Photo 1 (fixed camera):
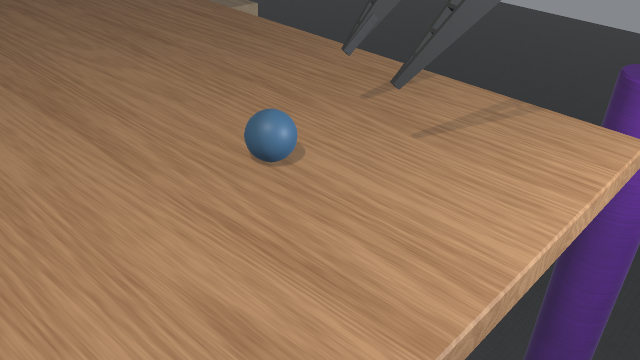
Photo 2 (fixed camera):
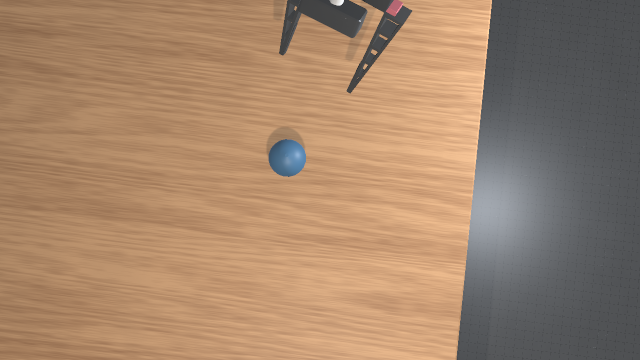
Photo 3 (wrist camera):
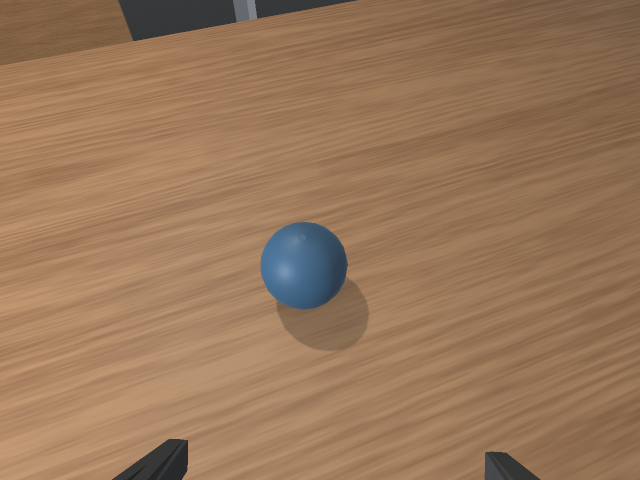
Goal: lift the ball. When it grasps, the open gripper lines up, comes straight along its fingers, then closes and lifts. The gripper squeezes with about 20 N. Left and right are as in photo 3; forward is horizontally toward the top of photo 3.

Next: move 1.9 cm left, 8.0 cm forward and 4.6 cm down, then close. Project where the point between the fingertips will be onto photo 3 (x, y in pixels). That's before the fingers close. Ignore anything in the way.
(290, 298)

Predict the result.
It slips out as the fingers close.

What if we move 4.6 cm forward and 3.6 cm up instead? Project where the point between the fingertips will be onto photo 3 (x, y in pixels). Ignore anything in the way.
(330, 247)

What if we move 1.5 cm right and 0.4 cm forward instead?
(388, 446)

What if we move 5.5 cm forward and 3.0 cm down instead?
(330, 329)
